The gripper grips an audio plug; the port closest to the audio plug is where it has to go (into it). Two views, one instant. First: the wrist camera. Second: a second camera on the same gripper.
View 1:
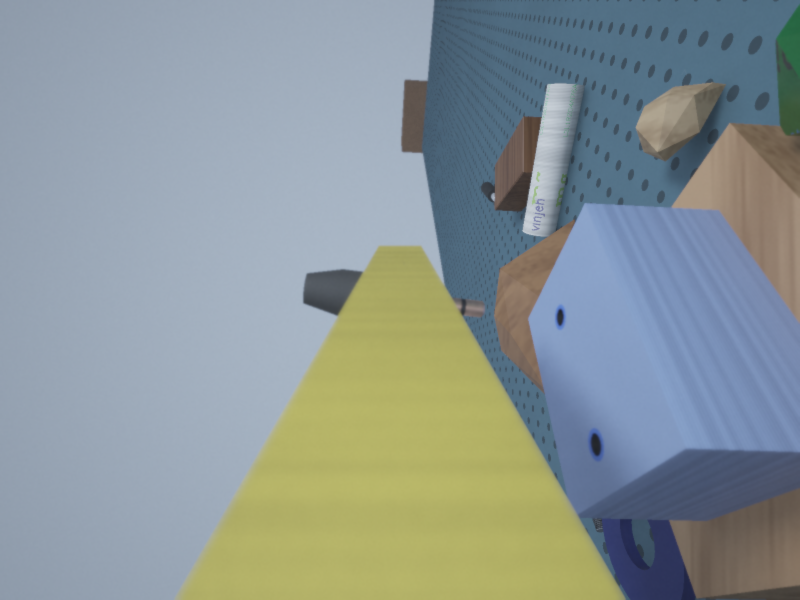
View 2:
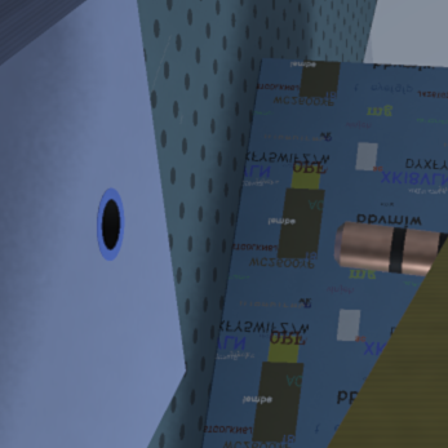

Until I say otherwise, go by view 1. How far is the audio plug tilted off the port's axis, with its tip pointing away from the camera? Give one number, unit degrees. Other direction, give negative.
+4
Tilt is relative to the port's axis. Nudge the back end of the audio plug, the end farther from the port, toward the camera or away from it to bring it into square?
Away from it
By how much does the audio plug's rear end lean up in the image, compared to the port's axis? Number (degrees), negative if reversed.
+4
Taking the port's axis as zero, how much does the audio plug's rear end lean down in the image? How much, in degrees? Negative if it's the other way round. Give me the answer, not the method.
-4
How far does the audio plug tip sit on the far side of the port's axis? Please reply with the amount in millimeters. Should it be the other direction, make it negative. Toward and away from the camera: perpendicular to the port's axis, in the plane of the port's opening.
-1
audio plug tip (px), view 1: (483, 309)
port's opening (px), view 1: (560, 317)
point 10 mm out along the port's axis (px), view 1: (514, 315)
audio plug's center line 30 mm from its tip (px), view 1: (341, 292)
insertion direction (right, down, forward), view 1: [1.00, 0.04, 0.04]
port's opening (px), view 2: (110, 224)
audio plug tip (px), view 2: (336, 243)
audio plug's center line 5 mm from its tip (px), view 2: (402, 250)
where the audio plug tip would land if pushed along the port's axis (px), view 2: (114, 233)
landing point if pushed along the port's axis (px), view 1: (561, 312)
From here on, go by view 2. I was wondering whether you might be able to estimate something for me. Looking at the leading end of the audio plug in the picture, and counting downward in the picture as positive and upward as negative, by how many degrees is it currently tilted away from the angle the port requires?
-4°
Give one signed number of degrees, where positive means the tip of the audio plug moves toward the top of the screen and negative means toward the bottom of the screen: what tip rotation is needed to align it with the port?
-4
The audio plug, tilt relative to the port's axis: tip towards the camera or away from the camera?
towards
